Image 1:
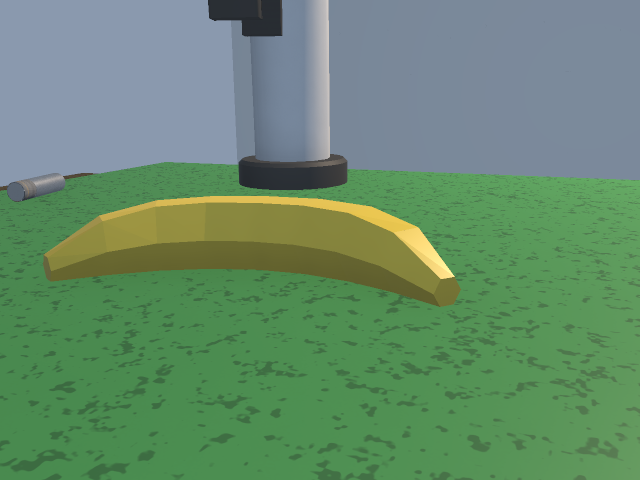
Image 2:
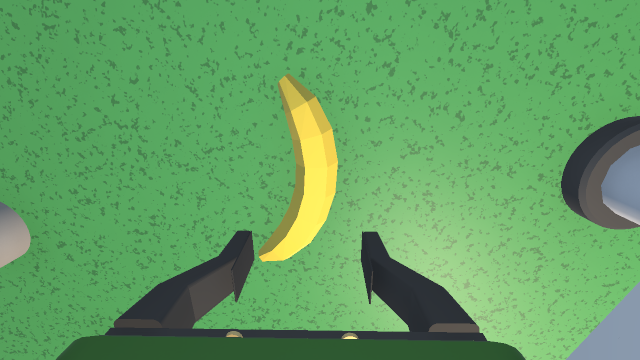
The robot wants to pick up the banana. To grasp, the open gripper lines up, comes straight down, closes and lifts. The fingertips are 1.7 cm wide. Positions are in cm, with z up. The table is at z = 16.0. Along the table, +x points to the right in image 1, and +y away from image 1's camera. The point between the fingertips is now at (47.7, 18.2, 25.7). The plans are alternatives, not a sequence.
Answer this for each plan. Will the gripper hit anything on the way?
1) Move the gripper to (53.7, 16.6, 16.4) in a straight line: Yes
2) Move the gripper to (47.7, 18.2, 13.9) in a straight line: Yes
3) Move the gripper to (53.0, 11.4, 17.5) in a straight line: Yes
